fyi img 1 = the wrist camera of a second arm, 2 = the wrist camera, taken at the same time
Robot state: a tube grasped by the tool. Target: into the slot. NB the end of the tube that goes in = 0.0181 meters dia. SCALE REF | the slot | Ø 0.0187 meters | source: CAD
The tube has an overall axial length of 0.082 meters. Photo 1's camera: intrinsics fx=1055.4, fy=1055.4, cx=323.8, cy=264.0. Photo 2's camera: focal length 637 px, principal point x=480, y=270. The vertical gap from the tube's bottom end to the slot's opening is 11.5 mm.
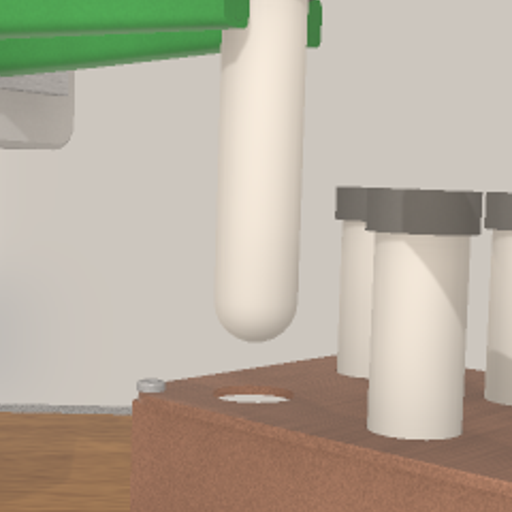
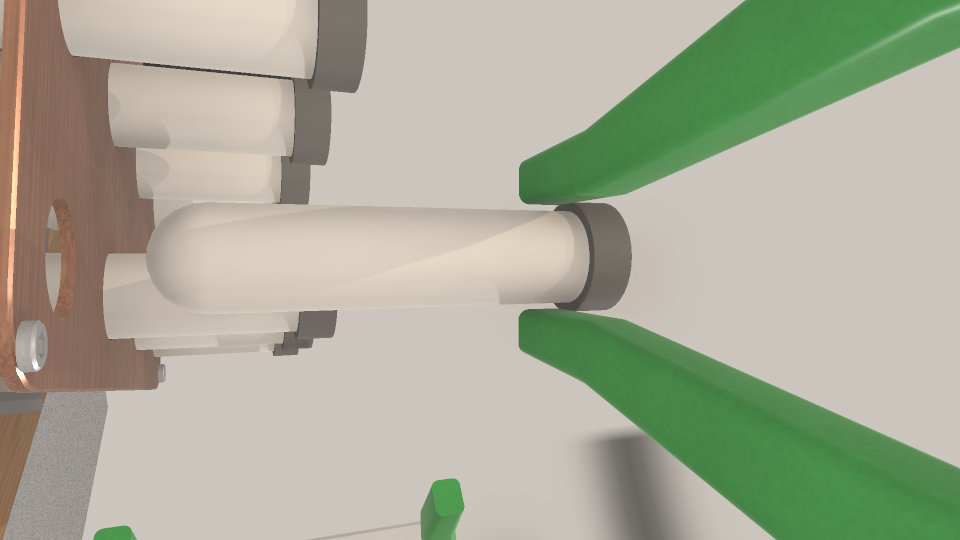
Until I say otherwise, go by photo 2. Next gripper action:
It's lined up and straight, so guide it straight in.
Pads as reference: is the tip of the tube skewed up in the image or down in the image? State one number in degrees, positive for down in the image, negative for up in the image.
0
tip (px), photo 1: x=254, y=341
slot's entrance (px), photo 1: x=253, y=393
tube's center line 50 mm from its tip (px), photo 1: x=261, y=109
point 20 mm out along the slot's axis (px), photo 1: x=256, y=302
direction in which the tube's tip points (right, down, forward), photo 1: [-0.04, 1.00, 0.07]
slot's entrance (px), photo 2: x=61, y=258
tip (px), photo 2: x=147, y=258
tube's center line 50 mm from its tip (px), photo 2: x=450, y=257
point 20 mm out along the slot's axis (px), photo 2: x=206, y=258
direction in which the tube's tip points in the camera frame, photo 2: [-0.93, 0.01, -0.36]
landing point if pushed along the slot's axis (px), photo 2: x=61, y=258
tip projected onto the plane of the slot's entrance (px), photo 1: x=253, y=393
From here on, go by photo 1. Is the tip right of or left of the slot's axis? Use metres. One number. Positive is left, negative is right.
0.0001
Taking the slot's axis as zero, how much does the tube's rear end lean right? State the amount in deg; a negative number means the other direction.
0
